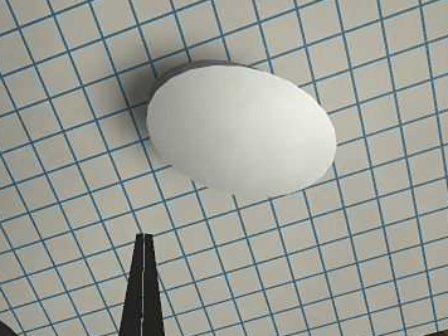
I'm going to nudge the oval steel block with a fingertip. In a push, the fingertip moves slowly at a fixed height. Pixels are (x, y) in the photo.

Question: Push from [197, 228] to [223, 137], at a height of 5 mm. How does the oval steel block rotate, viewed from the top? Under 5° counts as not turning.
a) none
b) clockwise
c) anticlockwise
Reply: a
